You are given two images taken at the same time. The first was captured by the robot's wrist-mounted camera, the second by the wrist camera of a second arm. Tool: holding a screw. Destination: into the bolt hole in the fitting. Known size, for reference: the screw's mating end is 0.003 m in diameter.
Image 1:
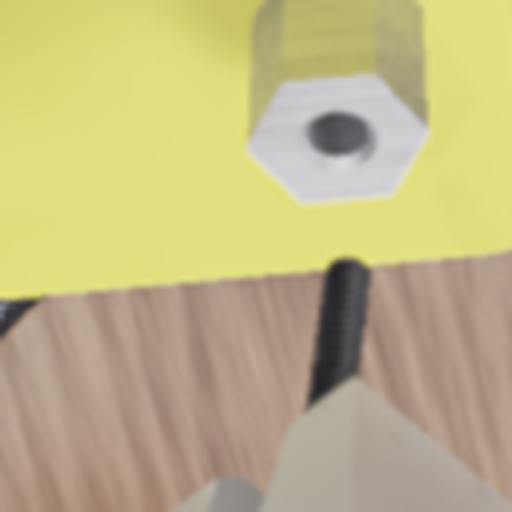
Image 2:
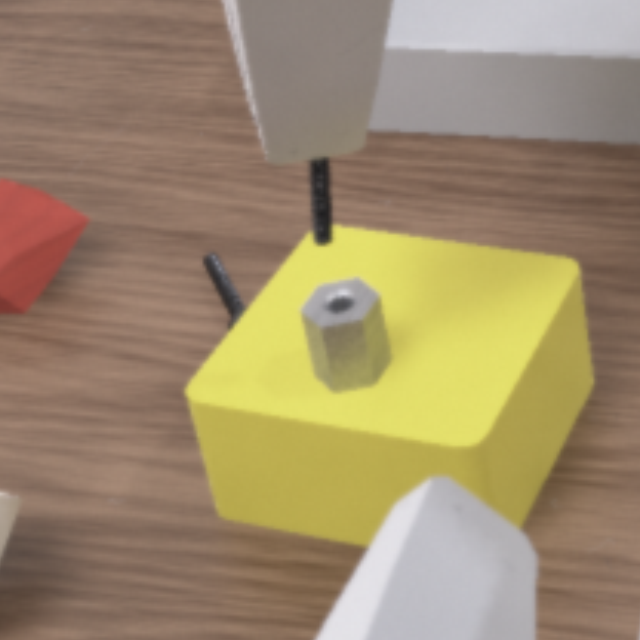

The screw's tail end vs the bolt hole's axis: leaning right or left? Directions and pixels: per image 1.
left
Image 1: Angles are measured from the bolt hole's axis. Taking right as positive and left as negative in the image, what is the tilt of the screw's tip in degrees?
5°
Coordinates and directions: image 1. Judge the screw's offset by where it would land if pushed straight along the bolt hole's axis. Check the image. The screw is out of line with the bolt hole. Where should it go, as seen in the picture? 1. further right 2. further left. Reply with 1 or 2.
2
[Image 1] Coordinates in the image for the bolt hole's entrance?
[337, 140]
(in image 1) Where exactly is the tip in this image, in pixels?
[348, 272]
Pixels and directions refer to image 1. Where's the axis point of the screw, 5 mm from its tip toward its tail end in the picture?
[341, 327]
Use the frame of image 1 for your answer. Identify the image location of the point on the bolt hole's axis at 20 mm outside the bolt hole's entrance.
[337, 376]
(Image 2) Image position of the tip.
[323, 240]
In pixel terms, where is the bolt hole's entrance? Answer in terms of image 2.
[339, 301]
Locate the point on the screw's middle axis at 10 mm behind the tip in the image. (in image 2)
[320, 181]
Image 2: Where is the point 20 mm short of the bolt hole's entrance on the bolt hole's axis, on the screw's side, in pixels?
[316, 189]
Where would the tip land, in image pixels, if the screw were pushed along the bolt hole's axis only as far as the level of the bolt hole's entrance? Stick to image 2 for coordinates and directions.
[336, 304]
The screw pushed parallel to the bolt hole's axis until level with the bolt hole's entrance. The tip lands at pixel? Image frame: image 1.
[347, 143]
